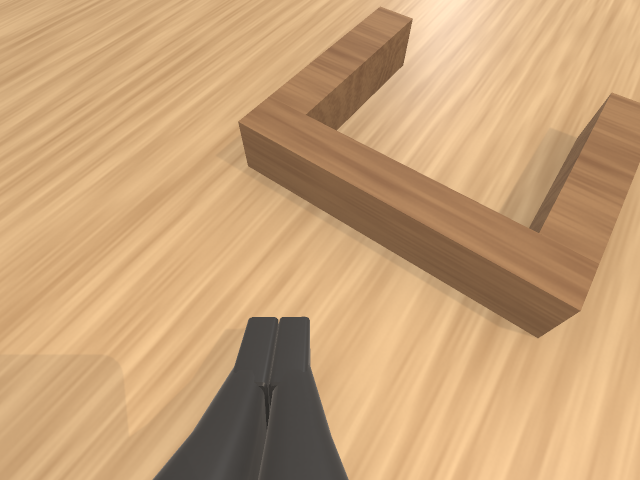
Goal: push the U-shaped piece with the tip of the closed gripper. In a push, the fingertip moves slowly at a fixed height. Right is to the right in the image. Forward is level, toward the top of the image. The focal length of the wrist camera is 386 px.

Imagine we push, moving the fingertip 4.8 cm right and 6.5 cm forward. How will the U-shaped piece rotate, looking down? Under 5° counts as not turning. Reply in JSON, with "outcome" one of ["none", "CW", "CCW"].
{"outcome": "none"}

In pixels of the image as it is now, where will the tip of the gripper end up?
(421, 164)

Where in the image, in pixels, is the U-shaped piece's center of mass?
(428, 158)

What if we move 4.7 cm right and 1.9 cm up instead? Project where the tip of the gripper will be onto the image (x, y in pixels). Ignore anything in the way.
(478, 319)

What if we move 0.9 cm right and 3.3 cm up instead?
(309, 295)

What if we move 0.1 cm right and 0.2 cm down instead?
(285, 346)

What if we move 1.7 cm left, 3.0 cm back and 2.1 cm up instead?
(166, 470)
